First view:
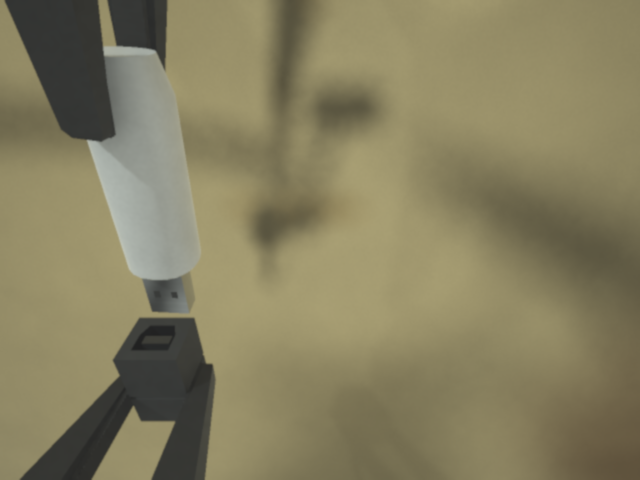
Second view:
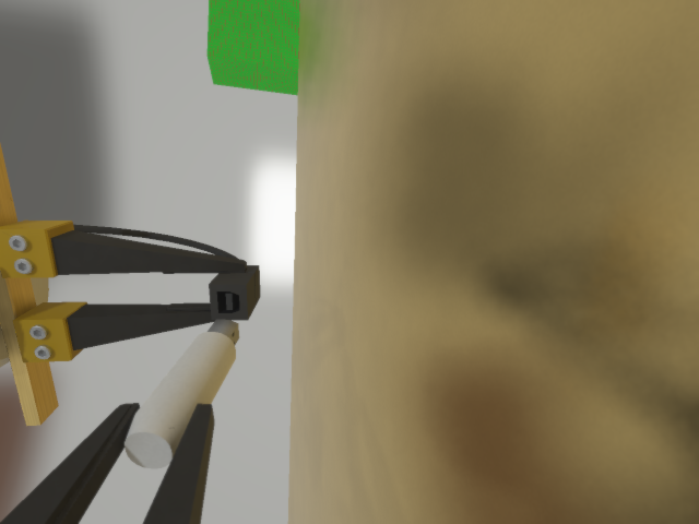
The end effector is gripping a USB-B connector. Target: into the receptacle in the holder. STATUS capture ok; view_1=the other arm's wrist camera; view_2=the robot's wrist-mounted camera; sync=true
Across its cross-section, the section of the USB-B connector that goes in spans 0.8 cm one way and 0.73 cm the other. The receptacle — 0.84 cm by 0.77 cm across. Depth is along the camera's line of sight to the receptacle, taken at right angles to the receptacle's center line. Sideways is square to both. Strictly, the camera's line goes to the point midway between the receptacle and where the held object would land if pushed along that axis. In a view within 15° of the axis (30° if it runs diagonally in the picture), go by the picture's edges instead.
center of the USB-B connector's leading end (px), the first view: (176, 301)
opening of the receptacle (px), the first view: (156, 337)
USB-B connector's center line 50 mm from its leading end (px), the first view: (116, 52)
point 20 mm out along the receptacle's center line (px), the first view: (132, 268)
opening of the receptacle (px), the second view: (228, 302)
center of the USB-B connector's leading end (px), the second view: (228, 329)
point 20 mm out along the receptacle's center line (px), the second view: (210, 328)
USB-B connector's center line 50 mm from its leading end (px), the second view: (148, 450)
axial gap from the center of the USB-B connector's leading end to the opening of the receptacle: 9.1 mm
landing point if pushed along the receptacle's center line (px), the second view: (235, 318)
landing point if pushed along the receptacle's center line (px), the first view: (184, 330)

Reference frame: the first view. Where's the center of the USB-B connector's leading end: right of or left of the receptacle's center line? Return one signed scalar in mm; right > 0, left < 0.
6.2

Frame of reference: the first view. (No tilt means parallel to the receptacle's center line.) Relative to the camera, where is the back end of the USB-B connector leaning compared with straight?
Toward the camera

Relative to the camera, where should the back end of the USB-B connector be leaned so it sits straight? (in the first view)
Away from the camera

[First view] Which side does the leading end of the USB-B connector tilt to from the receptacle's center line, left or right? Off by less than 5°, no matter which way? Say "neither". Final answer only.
neither
